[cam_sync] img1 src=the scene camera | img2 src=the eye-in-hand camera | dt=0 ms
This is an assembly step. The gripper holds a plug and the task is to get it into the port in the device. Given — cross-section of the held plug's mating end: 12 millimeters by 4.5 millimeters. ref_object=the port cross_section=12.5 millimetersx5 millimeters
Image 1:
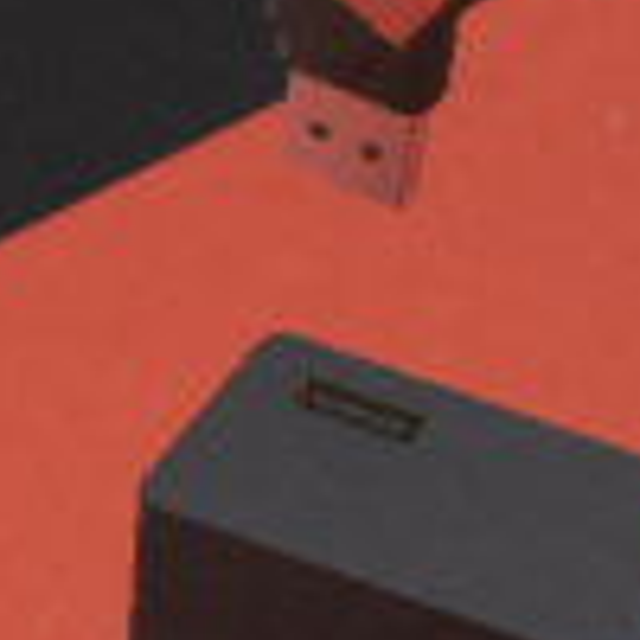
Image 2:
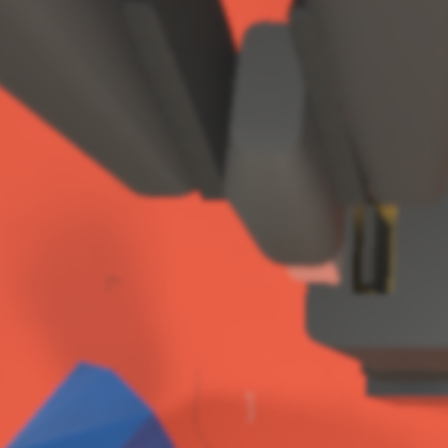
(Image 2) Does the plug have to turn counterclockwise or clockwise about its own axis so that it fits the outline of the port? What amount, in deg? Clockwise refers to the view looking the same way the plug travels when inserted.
Counterclockwise, 2°

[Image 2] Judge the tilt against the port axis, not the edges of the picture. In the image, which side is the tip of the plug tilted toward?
Left

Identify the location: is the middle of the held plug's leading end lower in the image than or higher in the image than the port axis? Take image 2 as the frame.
Lower

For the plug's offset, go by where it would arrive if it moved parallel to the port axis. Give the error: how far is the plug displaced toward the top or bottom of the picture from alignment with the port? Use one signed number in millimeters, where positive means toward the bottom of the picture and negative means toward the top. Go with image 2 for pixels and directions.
+3 mm

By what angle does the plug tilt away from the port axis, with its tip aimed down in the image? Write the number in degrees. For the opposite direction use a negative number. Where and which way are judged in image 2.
3

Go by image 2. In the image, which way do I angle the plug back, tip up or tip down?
Tip up

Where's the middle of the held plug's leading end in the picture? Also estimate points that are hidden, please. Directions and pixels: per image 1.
(351, 175)

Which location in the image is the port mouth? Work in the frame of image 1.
(357, 410)

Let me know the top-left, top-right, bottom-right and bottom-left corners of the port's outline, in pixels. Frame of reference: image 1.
(307, 375), (429, 418), (407, 446), (285, 403)

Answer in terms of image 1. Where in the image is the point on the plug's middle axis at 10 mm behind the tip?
(361, 90)

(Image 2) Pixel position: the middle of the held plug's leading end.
(321, 221)

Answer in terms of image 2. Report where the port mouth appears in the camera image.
(374, 242)

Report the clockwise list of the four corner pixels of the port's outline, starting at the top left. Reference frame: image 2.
(355, 192), (396, 192), (393, 293), (351, 293)

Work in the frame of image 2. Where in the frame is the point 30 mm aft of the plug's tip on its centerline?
(275, 98)

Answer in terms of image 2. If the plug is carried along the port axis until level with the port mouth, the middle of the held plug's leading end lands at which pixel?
(373, 268)

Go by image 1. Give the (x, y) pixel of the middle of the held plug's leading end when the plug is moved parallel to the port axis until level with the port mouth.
(326, 399)

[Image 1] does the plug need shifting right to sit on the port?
yes

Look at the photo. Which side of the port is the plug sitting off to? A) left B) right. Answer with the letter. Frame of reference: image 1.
A
